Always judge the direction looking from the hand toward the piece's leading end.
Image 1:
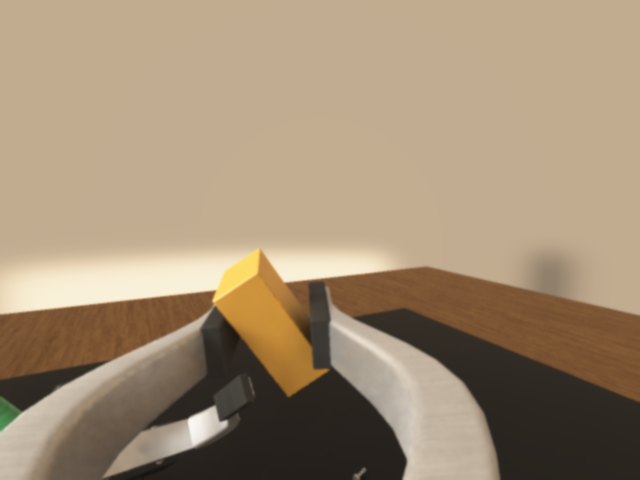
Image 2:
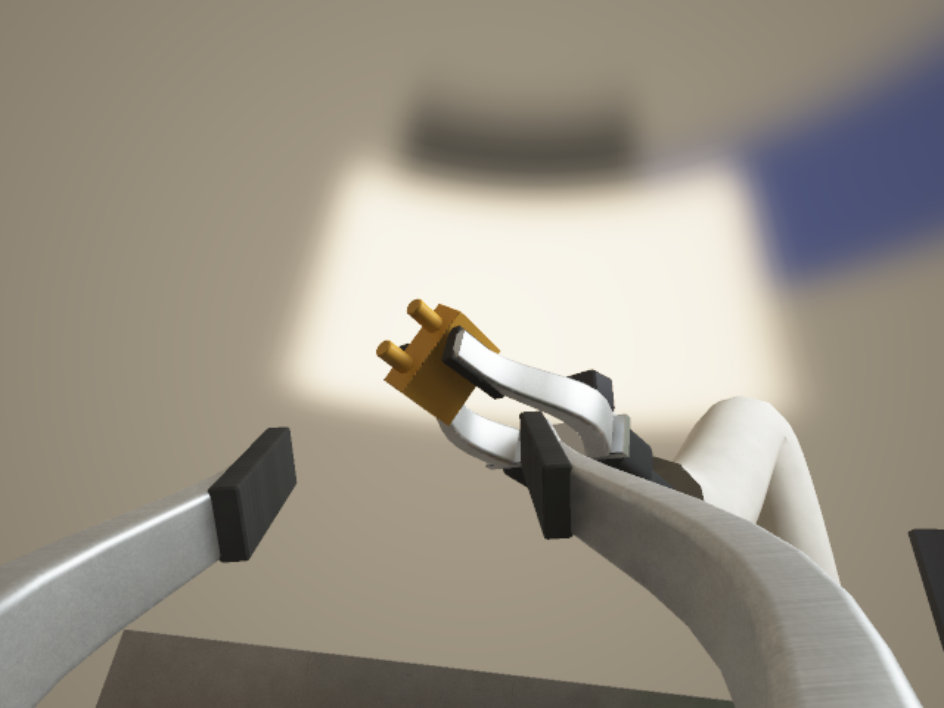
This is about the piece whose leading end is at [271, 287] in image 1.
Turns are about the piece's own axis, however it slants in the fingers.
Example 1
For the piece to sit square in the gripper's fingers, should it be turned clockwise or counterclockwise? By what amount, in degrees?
Clockwise, 30°

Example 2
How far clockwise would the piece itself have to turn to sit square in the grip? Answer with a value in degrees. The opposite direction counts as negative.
30
